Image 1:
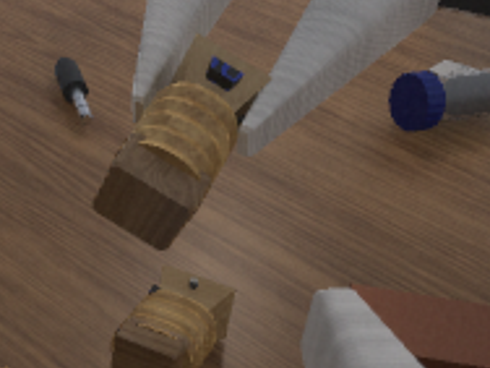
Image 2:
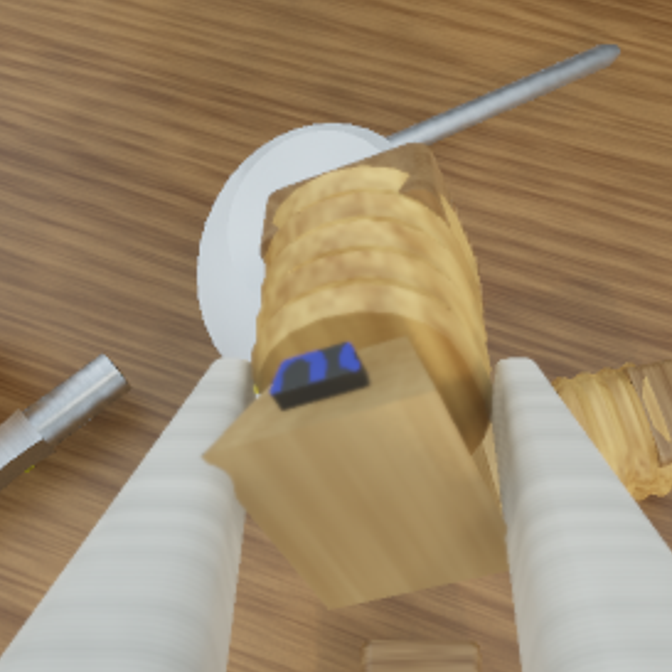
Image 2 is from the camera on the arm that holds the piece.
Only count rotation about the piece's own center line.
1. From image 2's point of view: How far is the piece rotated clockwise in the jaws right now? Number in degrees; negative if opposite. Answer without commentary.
-22
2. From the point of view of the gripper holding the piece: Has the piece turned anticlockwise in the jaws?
Yes
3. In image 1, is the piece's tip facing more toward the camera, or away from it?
Toward
